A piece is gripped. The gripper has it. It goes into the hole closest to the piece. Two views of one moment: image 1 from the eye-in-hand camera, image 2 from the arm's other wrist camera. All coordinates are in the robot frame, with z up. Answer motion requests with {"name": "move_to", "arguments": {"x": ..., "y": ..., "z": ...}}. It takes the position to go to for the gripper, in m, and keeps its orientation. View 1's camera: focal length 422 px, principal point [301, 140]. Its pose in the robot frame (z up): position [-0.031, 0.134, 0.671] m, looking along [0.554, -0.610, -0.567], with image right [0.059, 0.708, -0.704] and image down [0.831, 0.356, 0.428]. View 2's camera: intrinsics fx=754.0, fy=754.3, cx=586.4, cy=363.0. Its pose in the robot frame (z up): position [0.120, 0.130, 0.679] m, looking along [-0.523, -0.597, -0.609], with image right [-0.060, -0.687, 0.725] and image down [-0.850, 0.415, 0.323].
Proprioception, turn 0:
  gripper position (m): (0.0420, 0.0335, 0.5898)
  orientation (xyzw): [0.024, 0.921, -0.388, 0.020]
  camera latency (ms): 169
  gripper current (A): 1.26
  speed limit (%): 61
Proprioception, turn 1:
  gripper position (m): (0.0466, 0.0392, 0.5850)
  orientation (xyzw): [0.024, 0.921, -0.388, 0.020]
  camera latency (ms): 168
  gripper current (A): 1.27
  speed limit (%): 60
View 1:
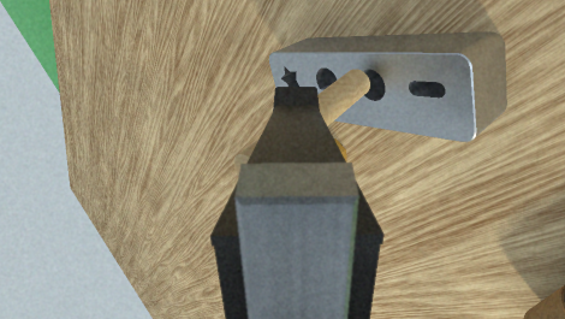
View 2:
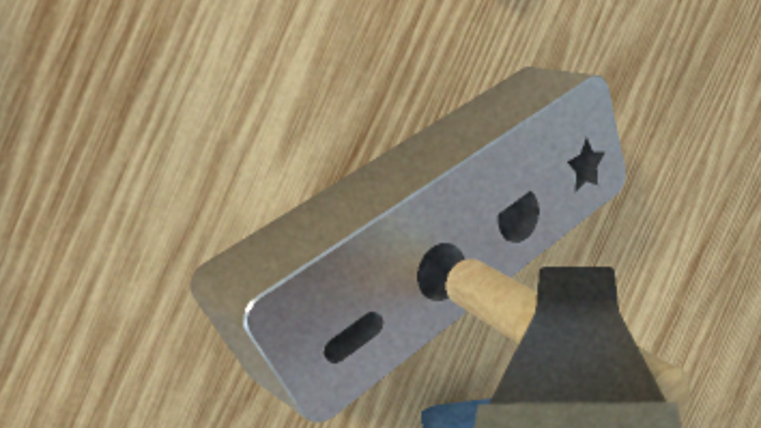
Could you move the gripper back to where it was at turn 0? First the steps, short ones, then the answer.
Now at (0.0466, 0.0392, 0.5850)
Move by (-0.0046, -0.0057, 0.0048)
x: 0.0466 - 0.0046 = 0.0420
y: 0.0392 - 0.0057 = 0.0335
z: 0.5850 + 0.0048 = 0.5898
So: {"name": "move_to", "arguments": {"x": 0.0420, "y": 0.0335, "z": 0.5898}}

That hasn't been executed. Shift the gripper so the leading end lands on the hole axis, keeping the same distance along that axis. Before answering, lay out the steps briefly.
Now at (0.0466, 0.0392, 0.5850)
Move by (0.0024, 0.0034, 0.0000)
x: 0.0466 + 0.0024 = 0.0490
y: 0.0392 + 0.0034 = 0.0426
z: 0.5850 + 0.0000 = 0.5850
So: {"name": "move_to", "arguments": {"x": 0.0490, "y": 0.0426, "z": 0.5850}}
